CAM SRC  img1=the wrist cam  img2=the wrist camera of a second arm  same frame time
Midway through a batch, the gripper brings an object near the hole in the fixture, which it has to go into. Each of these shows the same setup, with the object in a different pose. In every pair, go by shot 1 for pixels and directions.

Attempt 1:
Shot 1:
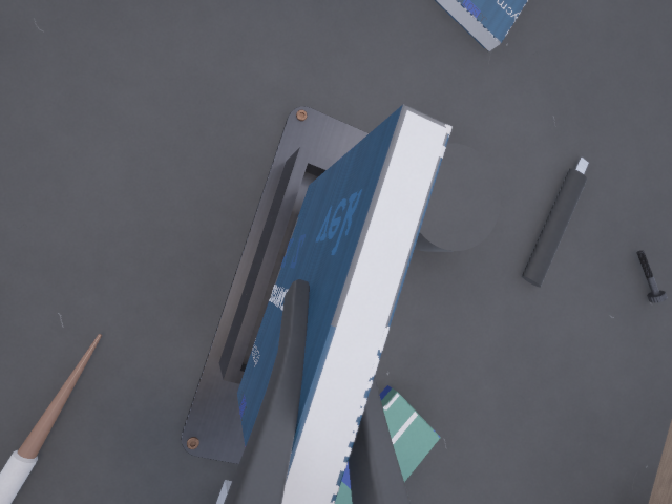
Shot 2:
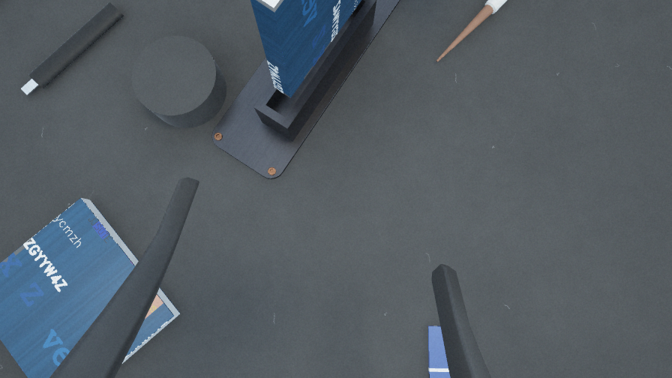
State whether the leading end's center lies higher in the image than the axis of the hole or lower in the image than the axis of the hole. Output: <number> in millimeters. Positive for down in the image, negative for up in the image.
8

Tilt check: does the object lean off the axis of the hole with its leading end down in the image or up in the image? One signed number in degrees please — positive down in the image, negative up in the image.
1.0

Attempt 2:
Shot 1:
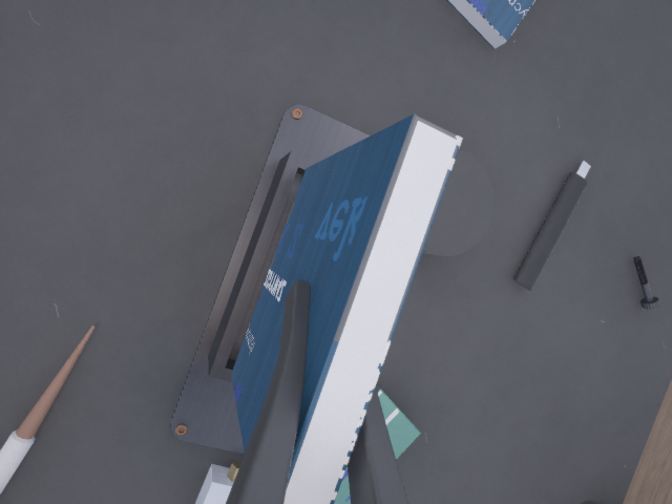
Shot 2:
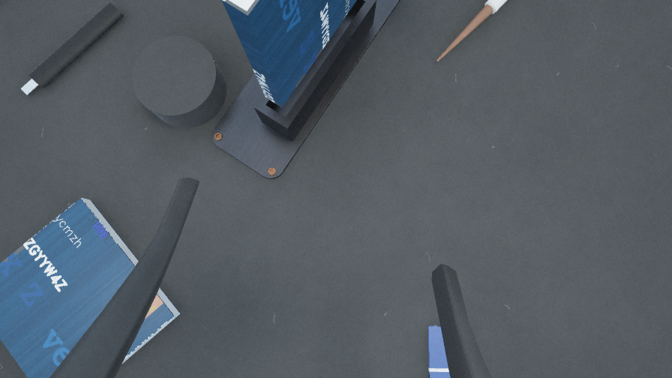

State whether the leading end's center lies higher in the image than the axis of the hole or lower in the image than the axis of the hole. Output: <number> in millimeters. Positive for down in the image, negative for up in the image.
0

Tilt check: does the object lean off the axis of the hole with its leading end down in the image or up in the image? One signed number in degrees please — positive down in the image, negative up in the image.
0.0

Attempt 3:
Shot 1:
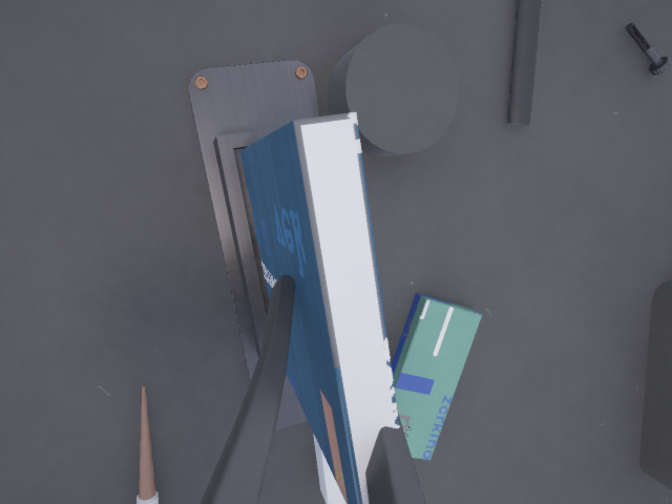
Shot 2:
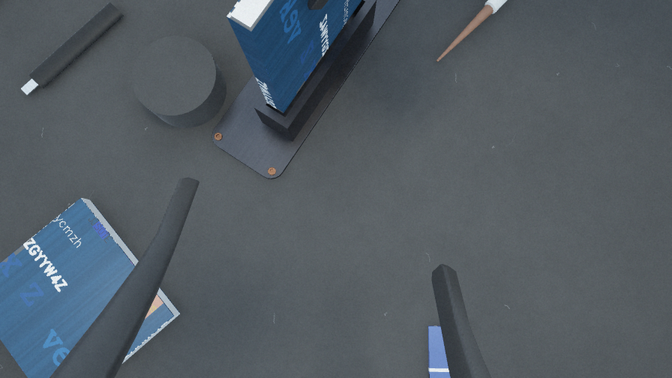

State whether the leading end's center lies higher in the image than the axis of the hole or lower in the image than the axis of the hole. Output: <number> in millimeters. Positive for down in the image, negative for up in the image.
0

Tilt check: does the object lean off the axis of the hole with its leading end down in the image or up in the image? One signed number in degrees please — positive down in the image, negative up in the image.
0.3

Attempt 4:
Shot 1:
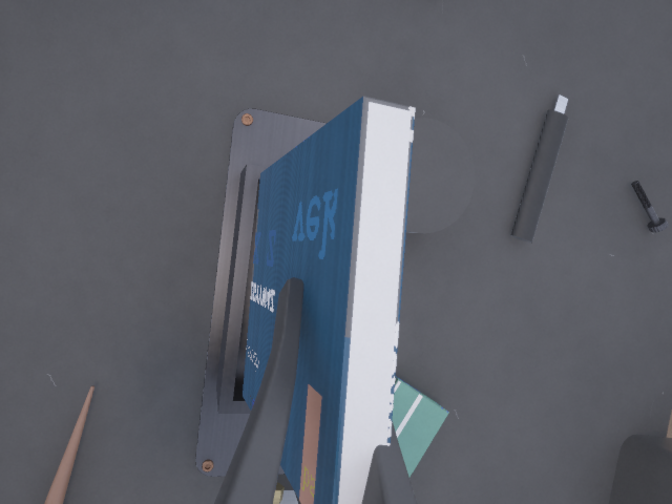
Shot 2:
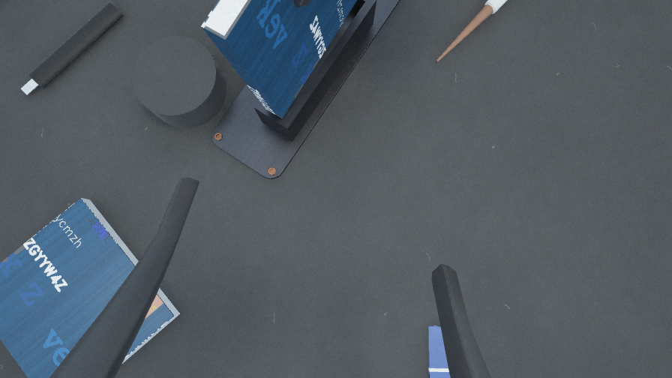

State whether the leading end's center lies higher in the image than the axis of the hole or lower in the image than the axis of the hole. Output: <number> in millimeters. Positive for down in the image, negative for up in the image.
-3

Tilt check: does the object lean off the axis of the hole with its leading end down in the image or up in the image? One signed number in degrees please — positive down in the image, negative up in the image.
2.8

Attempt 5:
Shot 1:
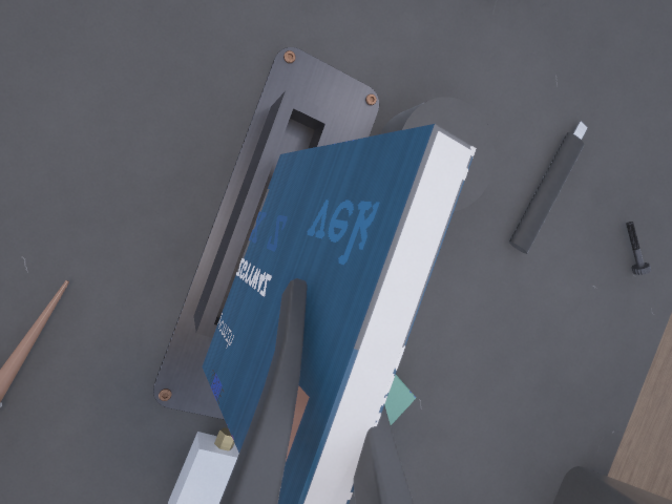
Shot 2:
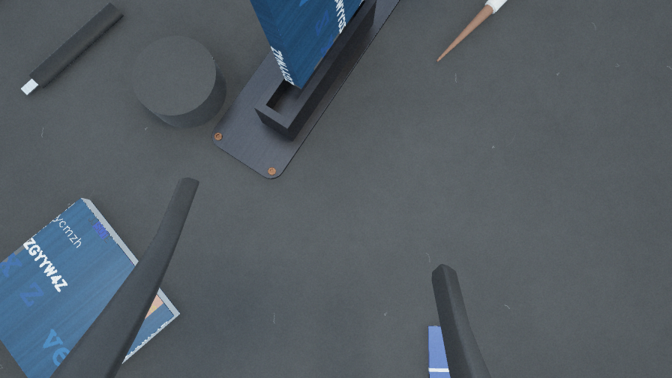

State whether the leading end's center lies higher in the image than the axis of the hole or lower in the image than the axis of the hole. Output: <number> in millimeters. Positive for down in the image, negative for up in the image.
16

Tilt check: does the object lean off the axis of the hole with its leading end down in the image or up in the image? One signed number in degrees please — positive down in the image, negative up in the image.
-2.7
